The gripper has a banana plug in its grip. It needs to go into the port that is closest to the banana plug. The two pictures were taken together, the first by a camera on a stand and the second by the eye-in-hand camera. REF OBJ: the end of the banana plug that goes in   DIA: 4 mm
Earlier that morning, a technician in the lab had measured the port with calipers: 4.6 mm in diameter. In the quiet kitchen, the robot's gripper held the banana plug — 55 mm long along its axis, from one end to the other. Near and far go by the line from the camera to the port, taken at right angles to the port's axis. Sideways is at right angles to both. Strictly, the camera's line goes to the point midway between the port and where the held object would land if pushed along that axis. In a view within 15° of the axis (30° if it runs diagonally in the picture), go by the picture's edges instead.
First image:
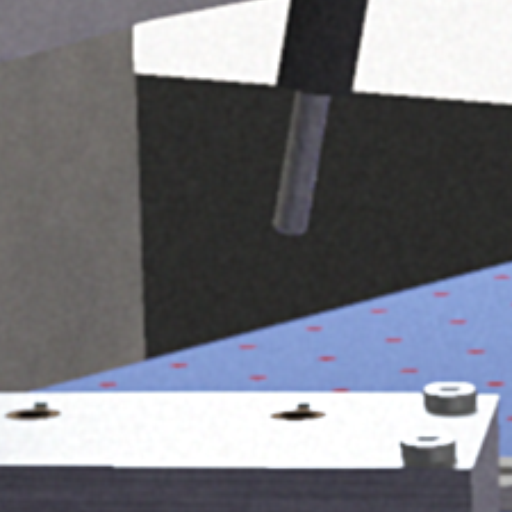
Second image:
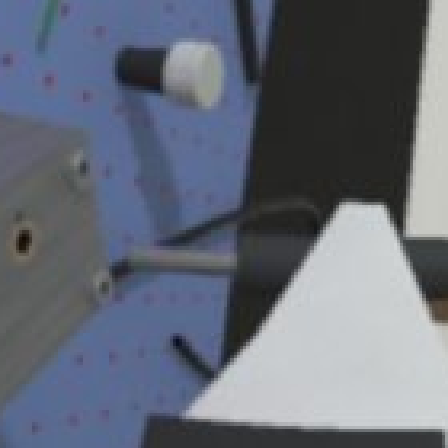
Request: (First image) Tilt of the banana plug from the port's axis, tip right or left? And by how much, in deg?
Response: 11° left
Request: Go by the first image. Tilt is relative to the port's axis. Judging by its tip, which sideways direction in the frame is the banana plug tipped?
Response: Left
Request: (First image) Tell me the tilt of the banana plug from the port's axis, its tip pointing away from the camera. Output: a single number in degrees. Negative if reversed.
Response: 0
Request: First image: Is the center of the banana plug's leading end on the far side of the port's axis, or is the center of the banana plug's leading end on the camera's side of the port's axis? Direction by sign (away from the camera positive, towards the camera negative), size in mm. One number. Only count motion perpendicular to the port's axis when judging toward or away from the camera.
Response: +3.6
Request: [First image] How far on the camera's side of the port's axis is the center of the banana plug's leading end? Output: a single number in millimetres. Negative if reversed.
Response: -3.6
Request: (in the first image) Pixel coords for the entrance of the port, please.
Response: [297, 415]
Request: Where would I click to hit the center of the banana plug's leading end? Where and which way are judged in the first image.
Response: [289, 231]
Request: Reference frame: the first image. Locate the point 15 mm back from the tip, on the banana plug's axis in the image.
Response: [309, 112]
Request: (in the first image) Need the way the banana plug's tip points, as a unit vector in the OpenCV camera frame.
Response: [-0.12, 0.95, 0.29]
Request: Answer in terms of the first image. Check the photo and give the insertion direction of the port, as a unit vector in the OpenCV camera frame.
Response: [0.06, 0.96, 0.26]
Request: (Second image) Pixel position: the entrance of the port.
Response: [23, 241]
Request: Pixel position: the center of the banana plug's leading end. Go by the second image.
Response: [130, 256]
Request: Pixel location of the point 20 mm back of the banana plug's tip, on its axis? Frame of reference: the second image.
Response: [257, 266]
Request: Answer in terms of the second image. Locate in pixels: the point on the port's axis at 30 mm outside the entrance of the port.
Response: [180, 281]
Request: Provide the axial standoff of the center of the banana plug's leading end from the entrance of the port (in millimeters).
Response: 22.4
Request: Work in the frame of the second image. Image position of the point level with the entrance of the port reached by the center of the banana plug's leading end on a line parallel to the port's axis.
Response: [16, 226]
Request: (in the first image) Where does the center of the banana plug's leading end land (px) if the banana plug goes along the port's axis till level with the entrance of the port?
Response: [293, 409]
